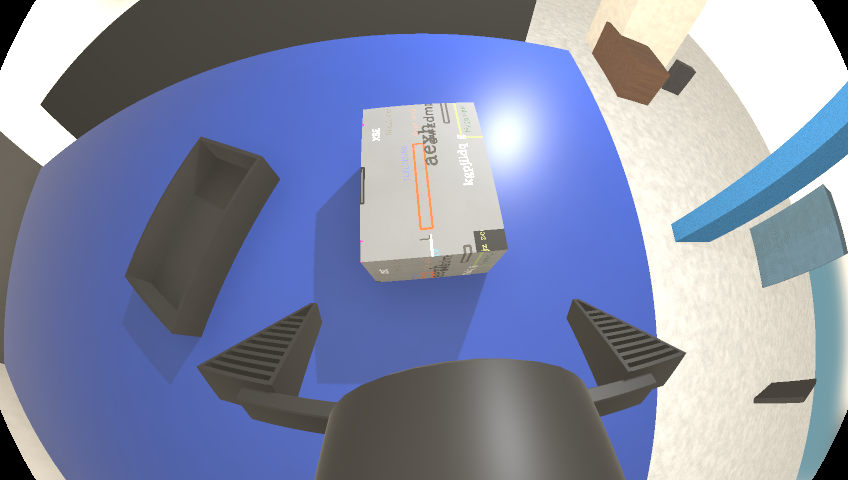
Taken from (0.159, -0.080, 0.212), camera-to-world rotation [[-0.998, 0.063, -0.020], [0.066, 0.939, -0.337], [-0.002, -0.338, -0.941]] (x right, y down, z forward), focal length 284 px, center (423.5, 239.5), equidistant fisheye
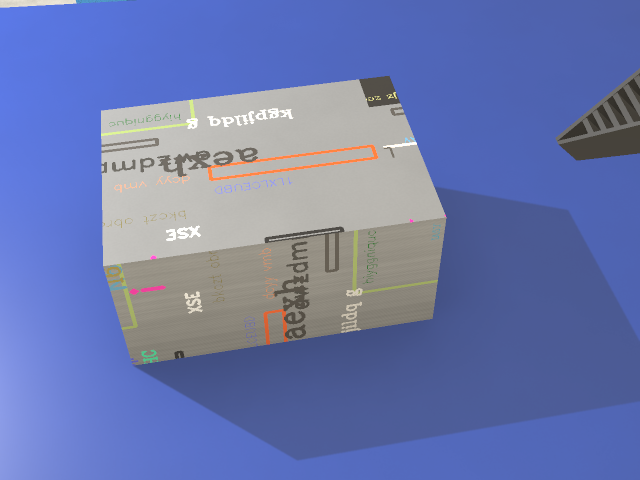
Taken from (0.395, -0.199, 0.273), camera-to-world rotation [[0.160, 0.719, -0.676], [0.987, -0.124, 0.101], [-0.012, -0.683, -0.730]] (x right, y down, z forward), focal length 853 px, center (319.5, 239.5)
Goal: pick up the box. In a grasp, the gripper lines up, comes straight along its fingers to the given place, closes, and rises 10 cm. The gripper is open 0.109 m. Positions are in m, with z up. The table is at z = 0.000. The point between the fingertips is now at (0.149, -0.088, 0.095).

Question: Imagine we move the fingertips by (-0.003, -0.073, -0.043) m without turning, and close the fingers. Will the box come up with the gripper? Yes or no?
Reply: Yes

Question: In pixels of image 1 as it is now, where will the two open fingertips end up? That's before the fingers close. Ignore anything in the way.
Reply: (352, 204) and (520, 204)

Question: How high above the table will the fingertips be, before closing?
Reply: 0.052 m

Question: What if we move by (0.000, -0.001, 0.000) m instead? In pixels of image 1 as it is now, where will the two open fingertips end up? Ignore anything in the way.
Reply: (319, 311) and (569, 306)

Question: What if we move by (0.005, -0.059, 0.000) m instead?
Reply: (316, 191) and (536, 190)
